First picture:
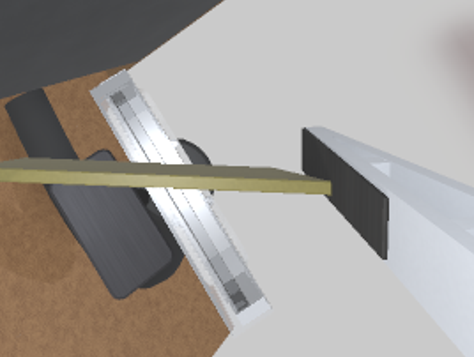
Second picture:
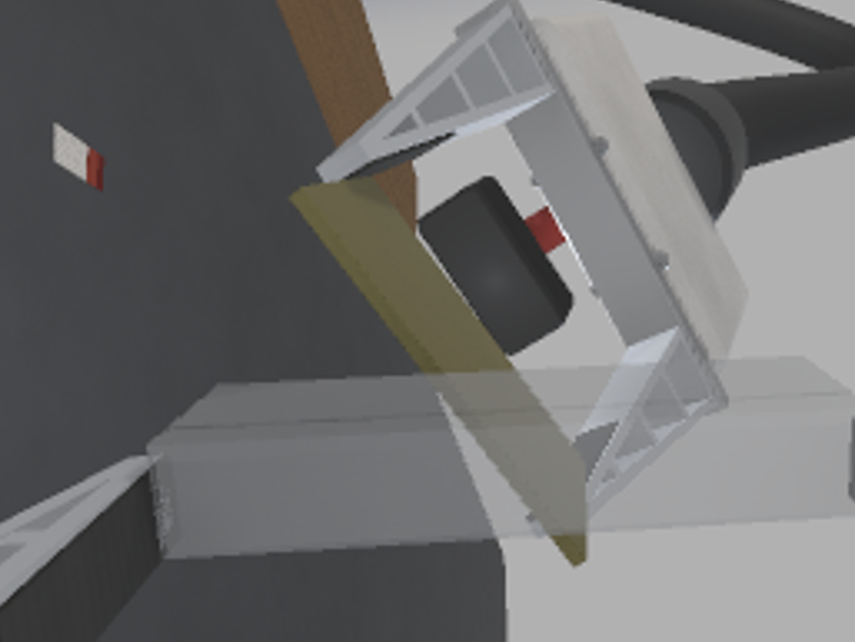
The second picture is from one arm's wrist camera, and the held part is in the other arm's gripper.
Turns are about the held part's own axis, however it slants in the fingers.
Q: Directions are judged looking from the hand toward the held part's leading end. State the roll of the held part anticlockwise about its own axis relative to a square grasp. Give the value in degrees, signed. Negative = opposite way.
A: -7
